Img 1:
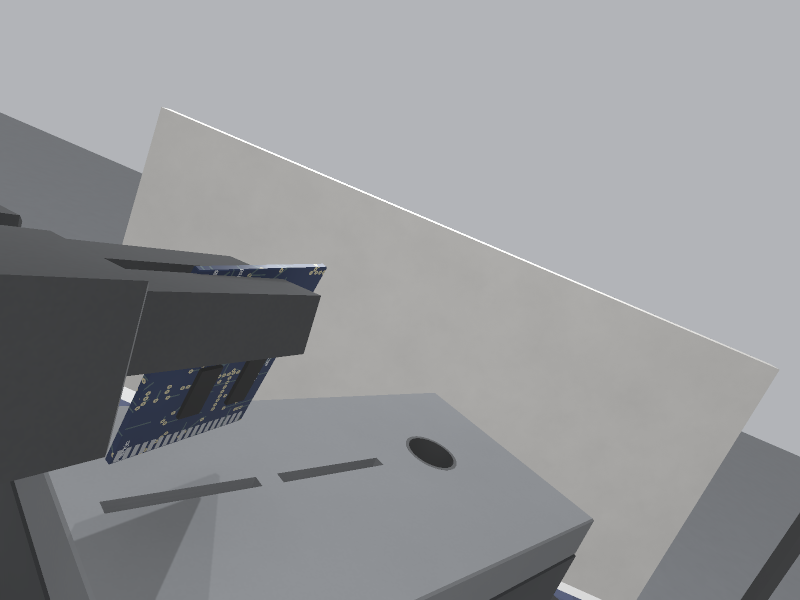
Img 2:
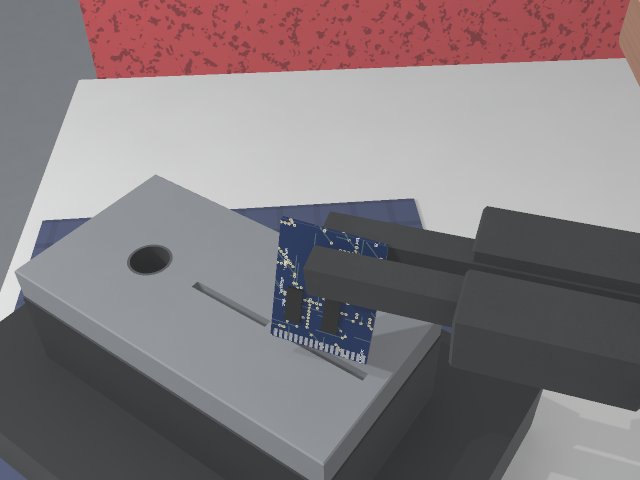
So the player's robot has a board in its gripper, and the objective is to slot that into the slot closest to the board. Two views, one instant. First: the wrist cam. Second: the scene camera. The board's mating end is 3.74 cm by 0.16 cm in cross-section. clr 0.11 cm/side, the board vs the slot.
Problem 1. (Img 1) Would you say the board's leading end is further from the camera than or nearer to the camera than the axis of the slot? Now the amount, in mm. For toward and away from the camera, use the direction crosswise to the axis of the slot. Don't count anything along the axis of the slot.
further, 3.8 mm

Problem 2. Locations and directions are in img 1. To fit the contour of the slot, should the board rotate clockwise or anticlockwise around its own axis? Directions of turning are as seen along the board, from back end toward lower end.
clockwise

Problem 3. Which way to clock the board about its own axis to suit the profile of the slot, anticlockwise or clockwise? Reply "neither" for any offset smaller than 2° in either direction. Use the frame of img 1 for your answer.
clockwise

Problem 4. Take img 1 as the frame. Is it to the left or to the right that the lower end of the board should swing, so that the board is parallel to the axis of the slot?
right

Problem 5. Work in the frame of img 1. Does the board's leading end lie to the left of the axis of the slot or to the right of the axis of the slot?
left

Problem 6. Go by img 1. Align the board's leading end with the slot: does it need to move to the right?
yes

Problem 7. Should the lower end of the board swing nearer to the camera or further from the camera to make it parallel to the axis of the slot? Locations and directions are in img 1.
nearer

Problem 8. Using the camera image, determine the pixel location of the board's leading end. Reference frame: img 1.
[180, 437]

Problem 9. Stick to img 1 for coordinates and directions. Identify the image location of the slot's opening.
[188, 493]

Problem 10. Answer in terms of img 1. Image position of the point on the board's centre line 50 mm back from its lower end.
[268, 269]

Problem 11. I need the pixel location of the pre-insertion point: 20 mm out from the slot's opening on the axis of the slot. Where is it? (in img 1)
[213, 423]

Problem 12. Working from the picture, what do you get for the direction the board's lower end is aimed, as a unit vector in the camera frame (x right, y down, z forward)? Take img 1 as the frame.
[-0.50, 0.79, 0.36]

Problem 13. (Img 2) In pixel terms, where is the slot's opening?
[322, 353]

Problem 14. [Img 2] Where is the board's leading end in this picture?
[318, 348]

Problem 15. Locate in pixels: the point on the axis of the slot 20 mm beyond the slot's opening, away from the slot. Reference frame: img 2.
[321, 318]

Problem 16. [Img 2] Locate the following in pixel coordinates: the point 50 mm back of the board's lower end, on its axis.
[334, 232]

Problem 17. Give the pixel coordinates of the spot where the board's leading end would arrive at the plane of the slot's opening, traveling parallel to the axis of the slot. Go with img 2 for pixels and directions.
[318, 368]

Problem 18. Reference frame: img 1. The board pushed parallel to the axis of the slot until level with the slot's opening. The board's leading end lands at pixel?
[166, 477]

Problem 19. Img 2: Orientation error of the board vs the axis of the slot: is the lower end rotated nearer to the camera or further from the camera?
nearer

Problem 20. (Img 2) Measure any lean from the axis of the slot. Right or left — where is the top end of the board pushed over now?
It is pushed over to the right.

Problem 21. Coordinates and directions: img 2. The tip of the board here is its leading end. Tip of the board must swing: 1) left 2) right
2
